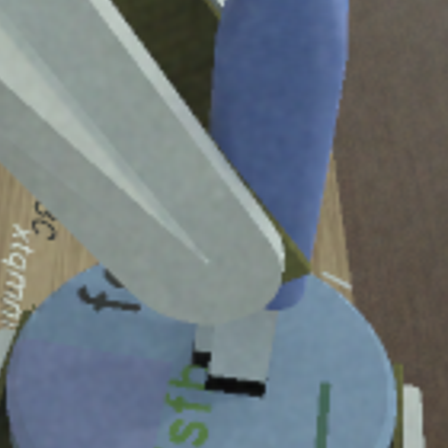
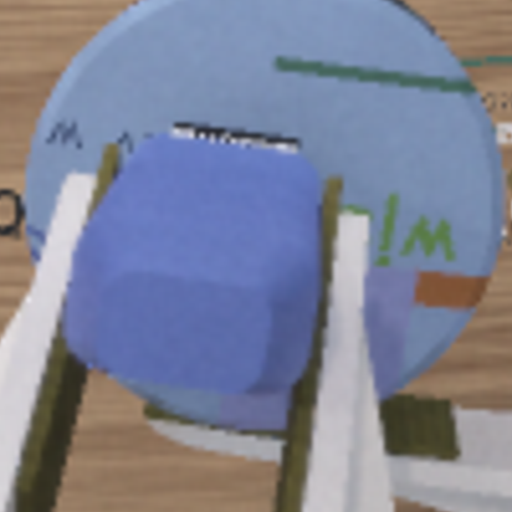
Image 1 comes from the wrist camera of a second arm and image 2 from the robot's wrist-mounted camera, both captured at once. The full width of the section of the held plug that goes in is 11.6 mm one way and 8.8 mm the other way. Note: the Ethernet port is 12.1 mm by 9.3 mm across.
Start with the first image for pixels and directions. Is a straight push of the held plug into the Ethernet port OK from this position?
Yes. It's lined up and straight, so push it straight in.
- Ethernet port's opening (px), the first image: (239, 354)
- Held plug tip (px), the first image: (242, 342)
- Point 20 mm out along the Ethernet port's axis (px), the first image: (256, 238)
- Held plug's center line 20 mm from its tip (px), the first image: (259, 221)
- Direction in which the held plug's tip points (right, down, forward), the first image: [-0.03, 0.83, 0.56]
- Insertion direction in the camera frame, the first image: [-0.03, 0.83, 0.56]
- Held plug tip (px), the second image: (230, 170)
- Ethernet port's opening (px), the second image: (231, 166)
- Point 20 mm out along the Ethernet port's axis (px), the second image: (218, 213)
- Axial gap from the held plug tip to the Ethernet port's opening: 2 mm
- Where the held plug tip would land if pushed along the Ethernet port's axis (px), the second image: (231, 165)
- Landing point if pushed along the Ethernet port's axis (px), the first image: (240, 355)
